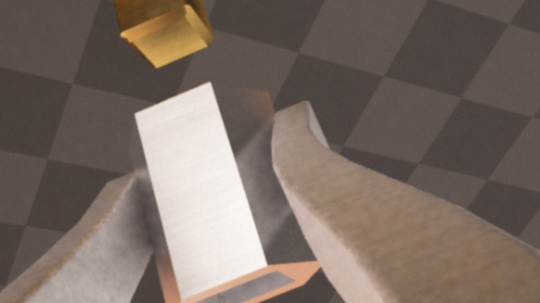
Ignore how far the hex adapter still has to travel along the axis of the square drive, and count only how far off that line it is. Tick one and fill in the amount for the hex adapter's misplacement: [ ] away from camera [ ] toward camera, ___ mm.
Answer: Away from camera, 7.5 mm

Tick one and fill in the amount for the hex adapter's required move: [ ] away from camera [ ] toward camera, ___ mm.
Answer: Toward camera, 7.5 mm

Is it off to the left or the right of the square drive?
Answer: right

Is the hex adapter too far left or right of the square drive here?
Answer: right

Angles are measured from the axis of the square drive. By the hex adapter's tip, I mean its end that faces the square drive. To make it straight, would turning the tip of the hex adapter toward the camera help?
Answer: No

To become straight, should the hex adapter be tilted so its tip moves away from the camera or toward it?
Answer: It should be tilted so its tip moves away from the camera.

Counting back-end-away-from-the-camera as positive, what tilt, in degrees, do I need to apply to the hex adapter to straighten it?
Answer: -5 degrees
